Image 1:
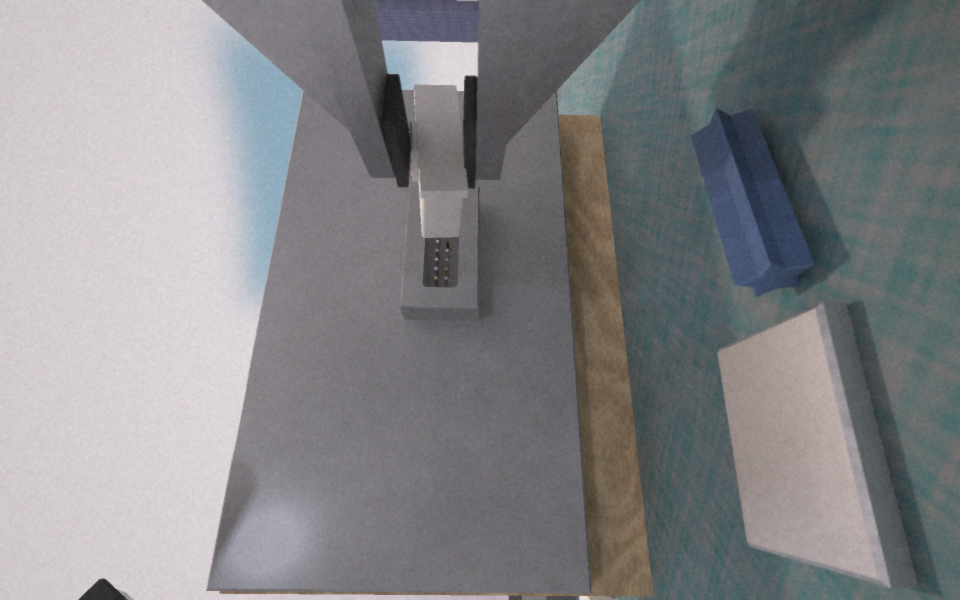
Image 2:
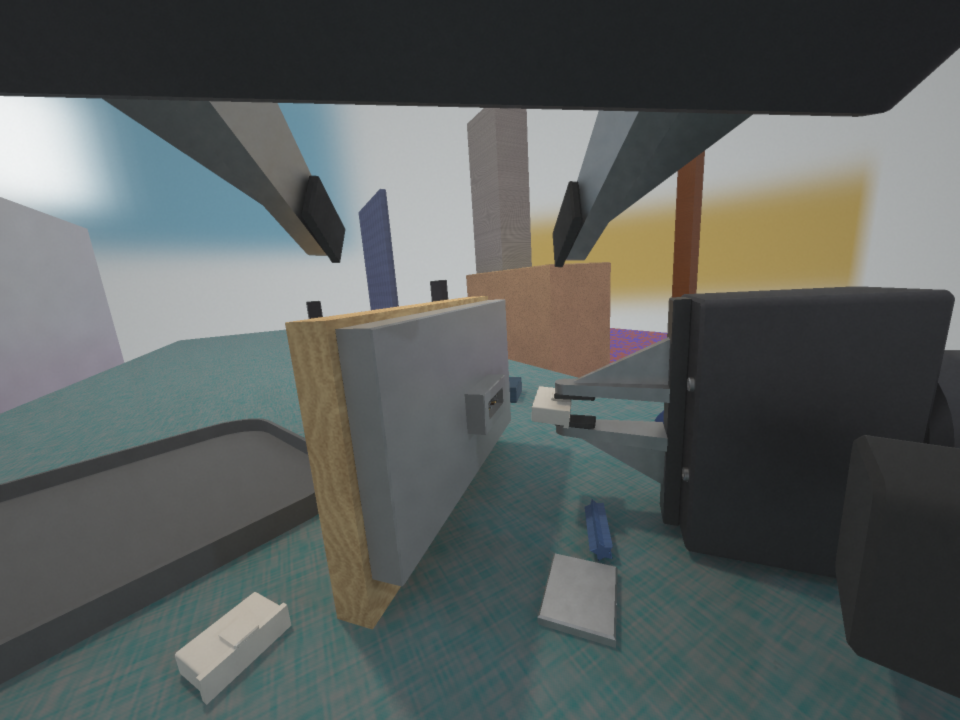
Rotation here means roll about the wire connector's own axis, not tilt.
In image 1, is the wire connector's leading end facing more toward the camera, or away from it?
Away

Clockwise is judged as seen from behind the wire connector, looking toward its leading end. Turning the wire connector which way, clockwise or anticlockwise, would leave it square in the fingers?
Clockwise

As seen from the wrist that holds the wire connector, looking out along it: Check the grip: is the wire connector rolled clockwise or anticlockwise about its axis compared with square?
Anticlockwise

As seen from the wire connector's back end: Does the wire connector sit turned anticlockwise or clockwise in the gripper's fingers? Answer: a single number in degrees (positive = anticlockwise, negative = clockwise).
+6
